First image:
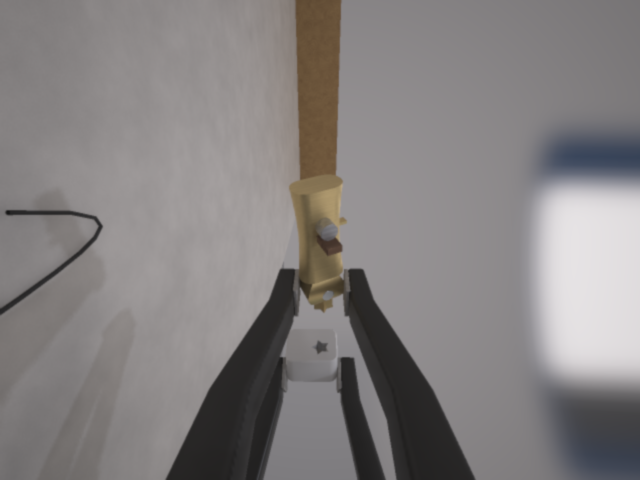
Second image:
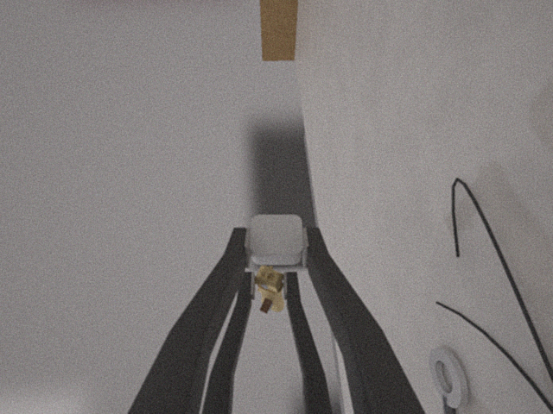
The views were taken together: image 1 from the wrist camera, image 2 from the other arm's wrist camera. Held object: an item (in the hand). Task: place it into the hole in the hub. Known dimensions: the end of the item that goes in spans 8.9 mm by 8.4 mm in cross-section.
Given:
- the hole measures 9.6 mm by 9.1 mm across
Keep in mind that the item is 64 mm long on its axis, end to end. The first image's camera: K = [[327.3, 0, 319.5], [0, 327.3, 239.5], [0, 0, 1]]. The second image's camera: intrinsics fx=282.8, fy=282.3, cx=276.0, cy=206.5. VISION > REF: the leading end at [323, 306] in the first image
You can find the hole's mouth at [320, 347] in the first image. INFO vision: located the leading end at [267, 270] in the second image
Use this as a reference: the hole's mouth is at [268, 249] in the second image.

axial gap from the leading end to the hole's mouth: 29.9 mm
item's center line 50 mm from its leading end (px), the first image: [317, 216]
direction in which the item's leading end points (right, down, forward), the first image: [0.05, 0.81, 0.59]
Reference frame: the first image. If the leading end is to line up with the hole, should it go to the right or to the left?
left
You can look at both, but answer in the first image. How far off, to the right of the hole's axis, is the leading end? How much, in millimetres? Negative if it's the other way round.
1.1
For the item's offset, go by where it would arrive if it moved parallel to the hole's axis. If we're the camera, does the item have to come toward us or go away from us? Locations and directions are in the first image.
away from us
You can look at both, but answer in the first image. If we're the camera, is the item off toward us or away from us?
toward us
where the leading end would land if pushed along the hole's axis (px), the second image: [266, 252]
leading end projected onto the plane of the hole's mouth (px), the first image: [322, 349]
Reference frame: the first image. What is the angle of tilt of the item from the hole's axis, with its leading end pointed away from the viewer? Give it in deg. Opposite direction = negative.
5
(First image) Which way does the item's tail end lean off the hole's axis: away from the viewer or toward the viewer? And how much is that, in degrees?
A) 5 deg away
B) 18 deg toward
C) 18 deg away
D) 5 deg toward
D
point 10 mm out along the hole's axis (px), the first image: [320, 333]
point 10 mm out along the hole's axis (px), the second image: [268, 256]
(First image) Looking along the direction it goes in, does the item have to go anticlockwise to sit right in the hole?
No
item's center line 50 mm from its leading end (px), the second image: [272, 296]
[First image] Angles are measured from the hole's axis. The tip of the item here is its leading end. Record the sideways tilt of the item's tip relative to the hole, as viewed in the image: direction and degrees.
Right, 3°
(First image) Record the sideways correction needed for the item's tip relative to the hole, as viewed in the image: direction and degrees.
Left, 3°
